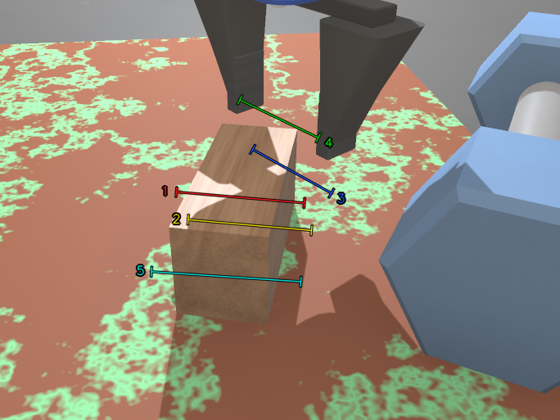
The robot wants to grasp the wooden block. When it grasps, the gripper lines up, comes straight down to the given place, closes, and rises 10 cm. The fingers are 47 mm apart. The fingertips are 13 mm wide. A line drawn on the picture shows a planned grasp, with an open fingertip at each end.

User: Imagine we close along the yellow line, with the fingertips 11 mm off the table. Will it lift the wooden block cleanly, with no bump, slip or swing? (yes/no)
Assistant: yes
